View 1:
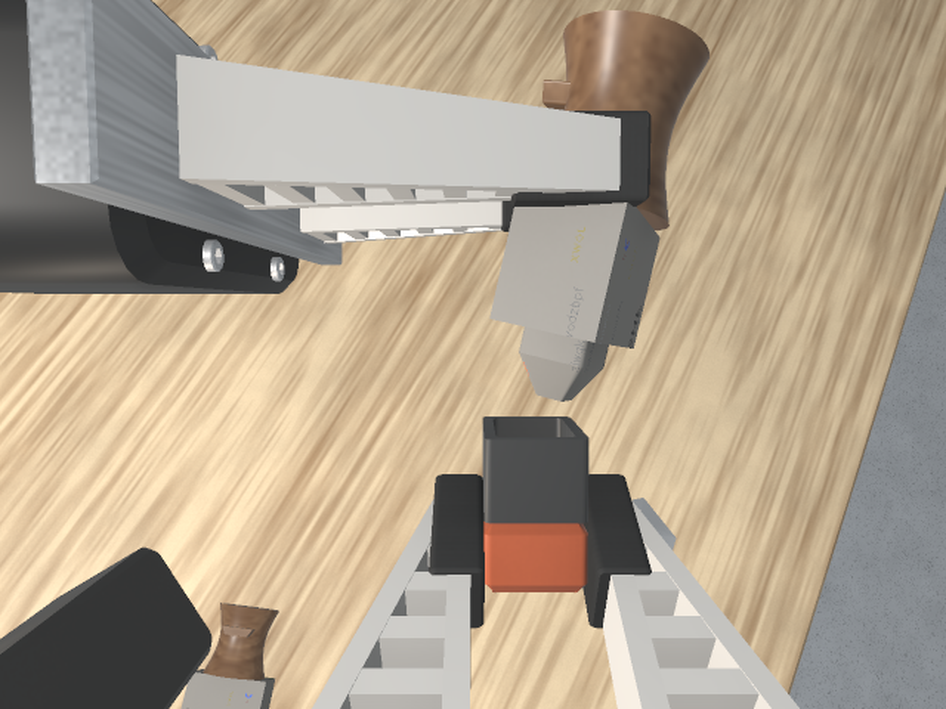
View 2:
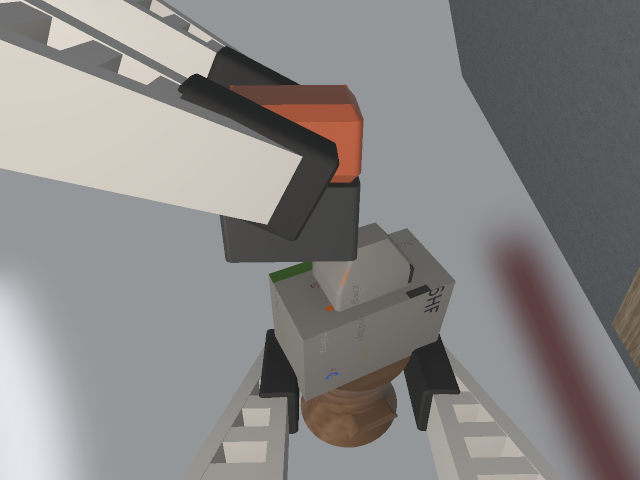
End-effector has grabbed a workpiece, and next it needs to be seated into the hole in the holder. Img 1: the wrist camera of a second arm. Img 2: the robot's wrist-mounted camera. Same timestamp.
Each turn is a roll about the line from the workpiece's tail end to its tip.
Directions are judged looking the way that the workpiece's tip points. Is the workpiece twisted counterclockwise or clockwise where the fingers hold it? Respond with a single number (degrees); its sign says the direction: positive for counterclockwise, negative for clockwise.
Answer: -24
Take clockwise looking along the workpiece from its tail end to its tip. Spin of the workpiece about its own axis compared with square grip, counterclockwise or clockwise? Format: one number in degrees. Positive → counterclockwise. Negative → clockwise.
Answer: -24
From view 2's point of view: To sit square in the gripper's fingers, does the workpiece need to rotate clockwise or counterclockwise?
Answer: clockwise
